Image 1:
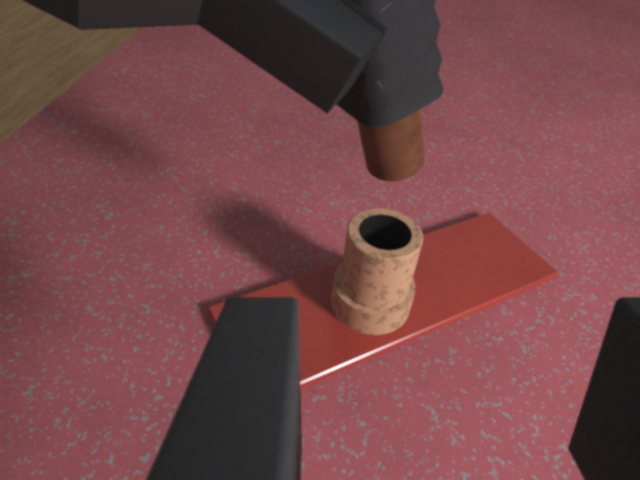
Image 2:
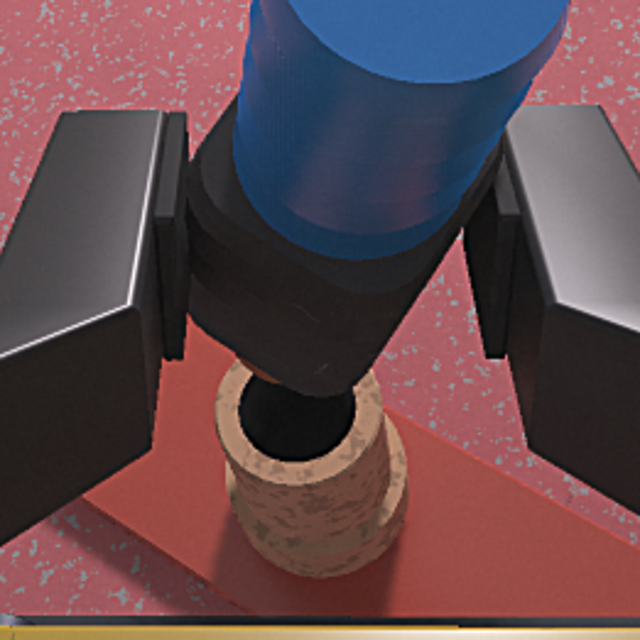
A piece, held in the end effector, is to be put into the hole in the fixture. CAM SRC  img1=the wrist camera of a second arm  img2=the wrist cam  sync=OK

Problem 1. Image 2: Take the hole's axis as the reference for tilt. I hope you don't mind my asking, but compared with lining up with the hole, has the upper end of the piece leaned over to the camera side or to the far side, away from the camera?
Camera side
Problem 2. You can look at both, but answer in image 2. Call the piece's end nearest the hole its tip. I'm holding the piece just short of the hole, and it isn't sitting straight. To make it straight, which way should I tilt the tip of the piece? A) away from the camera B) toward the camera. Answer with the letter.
B
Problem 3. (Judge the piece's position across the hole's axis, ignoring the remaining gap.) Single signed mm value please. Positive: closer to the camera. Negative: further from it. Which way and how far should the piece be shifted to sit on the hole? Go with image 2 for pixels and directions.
-1
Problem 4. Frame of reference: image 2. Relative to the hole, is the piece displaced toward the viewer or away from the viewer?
Toward the viewer
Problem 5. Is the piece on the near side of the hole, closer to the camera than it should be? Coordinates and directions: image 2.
Yes
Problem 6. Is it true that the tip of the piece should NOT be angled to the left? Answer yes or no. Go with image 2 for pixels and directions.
yes
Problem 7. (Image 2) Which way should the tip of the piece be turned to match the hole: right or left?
Right
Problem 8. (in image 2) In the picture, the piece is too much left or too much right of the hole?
Too much right
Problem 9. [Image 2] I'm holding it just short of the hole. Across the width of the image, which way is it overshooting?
To the right.
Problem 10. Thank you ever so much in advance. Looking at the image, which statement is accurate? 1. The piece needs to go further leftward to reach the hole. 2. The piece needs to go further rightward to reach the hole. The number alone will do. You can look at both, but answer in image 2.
1
